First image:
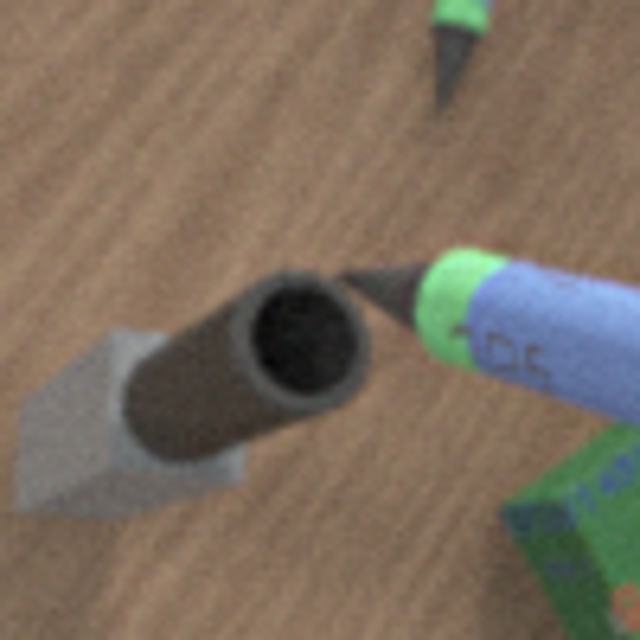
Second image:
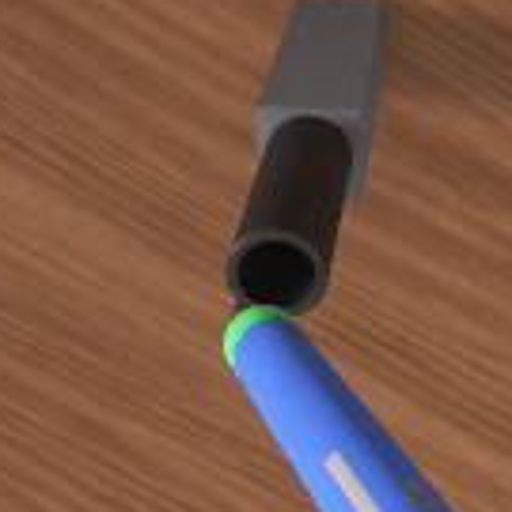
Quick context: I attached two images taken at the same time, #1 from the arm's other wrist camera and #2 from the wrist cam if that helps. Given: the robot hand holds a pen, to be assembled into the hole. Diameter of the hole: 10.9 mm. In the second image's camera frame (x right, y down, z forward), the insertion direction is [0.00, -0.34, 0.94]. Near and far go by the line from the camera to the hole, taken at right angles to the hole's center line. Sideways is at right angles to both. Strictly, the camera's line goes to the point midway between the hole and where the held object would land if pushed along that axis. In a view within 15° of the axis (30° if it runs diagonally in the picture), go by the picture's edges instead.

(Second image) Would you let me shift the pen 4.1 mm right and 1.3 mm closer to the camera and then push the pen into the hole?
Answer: No. Swing the pen's tail end 15 deg left and 21 deg farther from the camera, pivoting on its leading end. Then make that move, and slide it straight in.
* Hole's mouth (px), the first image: (304, 340)
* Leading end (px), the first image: (338, 276)
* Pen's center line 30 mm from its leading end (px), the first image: (577, 341)
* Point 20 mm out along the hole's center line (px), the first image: (398, 292)
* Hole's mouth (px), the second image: (276, 275)
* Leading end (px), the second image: (236, 306)
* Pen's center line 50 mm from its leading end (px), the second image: (327, 433)
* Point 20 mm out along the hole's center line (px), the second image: (255, 356)
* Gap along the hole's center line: 8.1 mm
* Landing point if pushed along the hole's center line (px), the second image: (245, 275)
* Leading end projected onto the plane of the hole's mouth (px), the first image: (303, 296)
